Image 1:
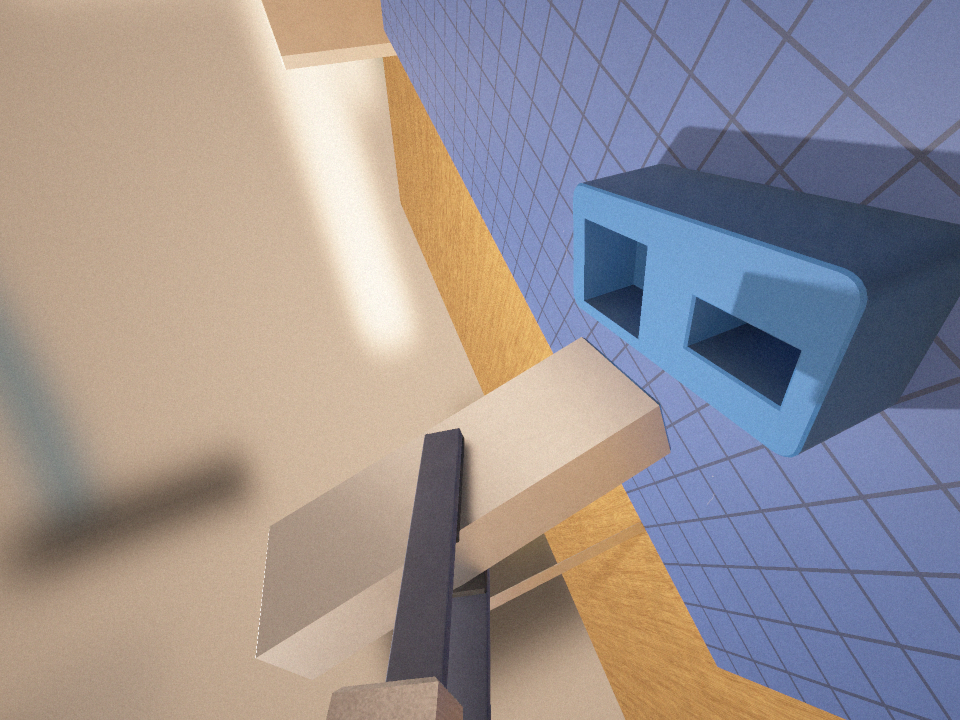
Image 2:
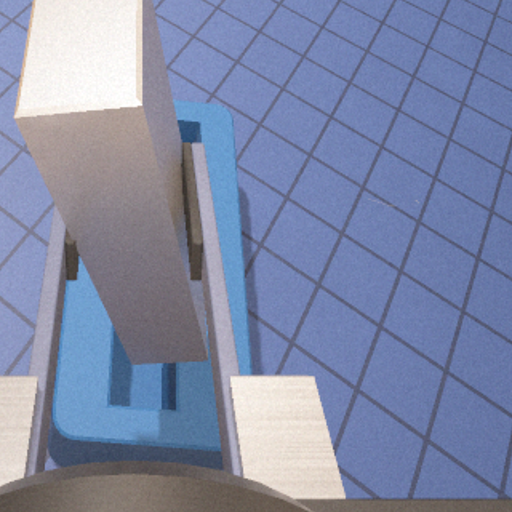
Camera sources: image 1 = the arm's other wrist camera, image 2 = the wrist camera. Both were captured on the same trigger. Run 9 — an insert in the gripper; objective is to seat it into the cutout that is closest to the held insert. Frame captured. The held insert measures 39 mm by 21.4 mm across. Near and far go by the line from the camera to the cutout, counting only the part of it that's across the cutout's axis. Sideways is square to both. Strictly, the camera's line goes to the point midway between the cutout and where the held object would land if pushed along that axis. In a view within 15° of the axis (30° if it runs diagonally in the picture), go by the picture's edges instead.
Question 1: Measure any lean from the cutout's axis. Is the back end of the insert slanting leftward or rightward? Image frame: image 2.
It slants leftward.

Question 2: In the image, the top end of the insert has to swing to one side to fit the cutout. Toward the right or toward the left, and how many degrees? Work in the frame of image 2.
Toward the right, 16.2°

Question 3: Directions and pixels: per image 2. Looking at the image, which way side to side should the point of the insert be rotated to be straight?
Left

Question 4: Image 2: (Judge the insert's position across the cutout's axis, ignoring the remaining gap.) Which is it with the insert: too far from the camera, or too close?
Too far from the camera, 1.0 mm.

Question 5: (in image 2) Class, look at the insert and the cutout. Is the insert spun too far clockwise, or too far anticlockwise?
anticlockwise

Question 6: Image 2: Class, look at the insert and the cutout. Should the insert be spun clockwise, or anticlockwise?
clockwise
